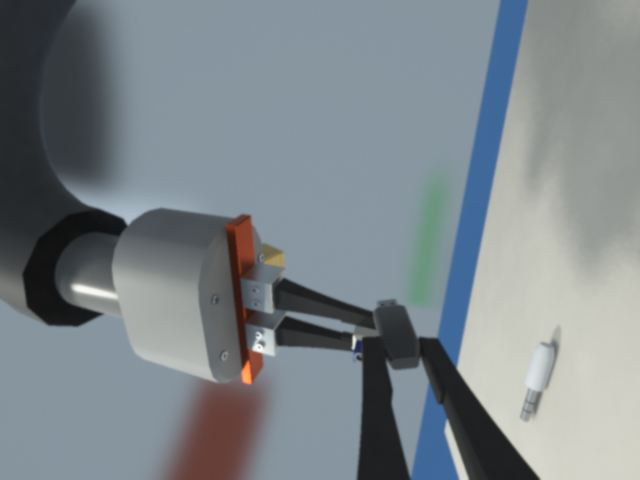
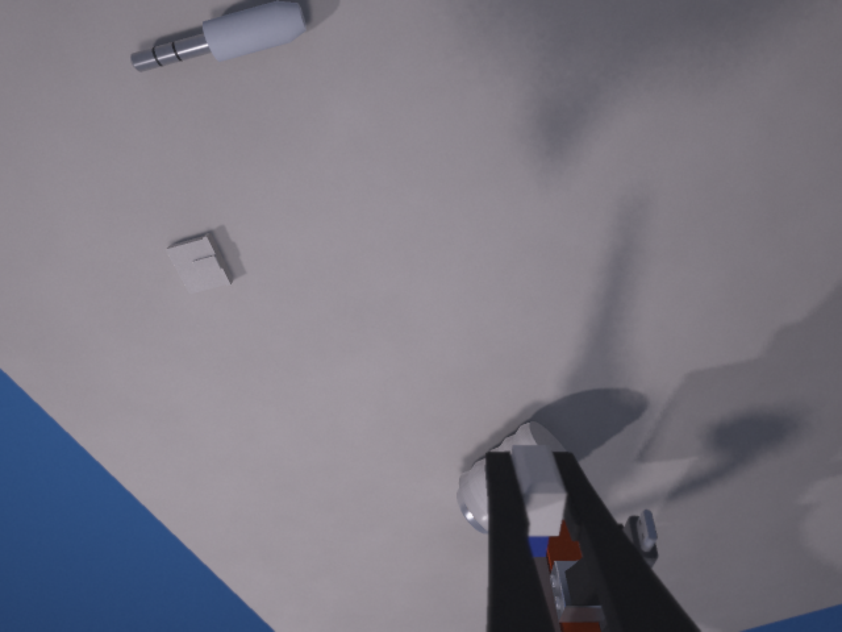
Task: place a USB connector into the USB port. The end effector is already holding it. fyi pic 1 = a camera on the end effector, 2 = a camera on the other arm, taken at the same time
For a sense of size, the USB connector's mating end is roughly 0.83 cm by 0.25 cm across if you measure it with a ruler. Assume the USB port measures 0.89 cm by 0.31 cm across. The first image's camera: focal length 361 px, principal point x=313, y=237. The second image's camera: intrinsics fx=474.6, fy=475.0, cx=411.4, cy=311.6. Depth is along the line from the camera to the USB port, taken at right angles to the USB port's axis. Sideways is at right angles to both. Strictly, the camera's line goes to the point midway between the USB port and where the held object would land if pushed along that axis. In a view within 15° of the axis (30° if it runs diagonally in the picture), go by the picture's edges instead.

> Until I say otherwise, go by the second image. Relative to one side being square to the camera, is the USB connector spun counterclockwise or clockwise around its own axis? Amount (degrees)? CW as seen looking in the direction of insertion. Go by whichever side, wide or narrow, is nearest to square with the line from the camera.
clockwise, 33°
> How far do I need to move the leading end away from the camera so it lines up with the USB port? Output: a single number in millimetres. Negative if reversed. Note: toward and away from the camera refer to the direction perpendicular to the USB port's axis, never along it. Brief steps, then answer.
The second image: leading end at x=650, y=523, USB port at x=528, y=536
The first image: leading end at x=386, y=302, USB port at x=366, y=359
Let g be the gap along the axis, d the offset away from the second image's camera, and s the offset to the right in the second image
s ≈ 26.4 mm
In the second image it looks -10.4 mm out along the axis: 0.63 g - 0.77 d + 0.12 s = -10.4
In the first image it looks 3.9 mm across the axis (right is positive): 0.85 d - 0.52 s = 3.9
Solving: g = 3.8 mm, d = 20.7 mm
=> -20.7
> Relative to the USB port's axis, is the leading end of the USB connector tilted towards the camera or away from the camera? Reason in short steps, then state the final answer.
Leading end at x=650, y=523
10 mm back along its center line: x=640, y=541
If it were straight, that would be at x=642, y=549
The difference has a component of 6.6 px away from the camera
At about 2.96 px/mm, that's 6.6 / 2.96 = 2.2 mm
Its tail end leans asin(2.2 / 10) = 13° that way, so its leading end points towards the camera
=> towards
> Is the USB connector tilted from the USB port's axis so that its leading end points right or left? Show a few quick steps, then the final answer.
Leading end at x=650, y=523
10 mm back along its center line: x=640, y=541
If it were straight, that would be at x=642, y=549
The difference has a component of 2.8 px left
At about 4.32 px/mm, that's 2.8 / 4.32 = 0.6 mm
Its tail end leans asin(0.6 / 10) = 3° that way, so its leading end points right
=> right
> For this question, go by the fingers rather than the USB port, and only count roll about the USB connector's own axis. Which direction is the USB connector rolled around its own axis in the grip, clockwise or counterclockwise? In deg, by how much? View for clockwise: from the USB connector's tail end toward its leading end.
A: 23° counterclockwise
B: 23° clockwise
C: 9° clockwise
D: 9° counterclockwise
D
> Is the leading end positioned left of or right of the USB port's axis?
right
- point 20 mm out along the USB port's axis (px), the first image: x=359, y=395
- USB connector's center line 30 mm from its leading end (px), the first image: x=402, y=355
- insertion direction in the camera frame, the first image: [0.25, -0.40, 0.88]
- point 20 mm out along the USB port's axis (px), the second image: x=520, y=587
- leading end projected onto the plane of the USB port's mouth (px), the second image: x=652, y=514
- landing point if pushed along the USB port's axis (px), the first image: x=387, y=297
